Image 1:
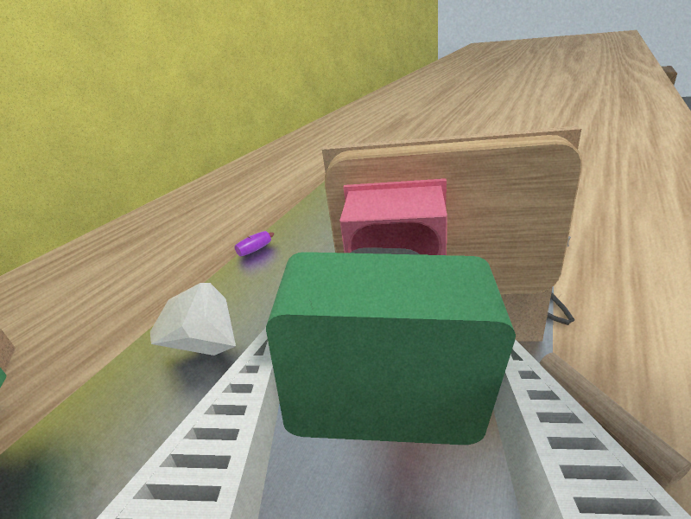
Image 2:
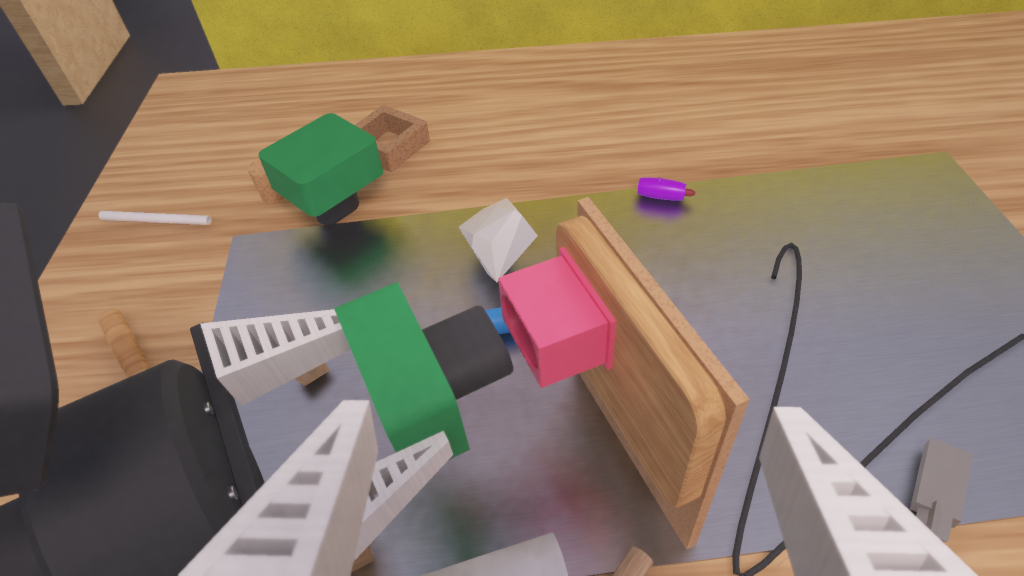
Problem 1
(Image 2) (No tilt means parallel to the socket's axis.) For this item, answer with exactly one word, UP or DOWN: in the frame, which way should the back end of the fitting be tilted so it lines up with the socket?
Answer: UP
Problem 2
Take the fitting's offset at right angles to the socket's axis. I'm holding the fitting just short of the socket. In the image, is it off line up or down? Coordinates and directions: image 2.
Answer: up
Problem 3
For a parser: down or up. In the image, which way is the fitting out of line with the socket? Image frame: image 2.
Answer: up
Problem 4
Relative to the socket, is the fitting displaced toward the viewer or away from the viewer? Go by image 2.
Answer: Away from the viewer
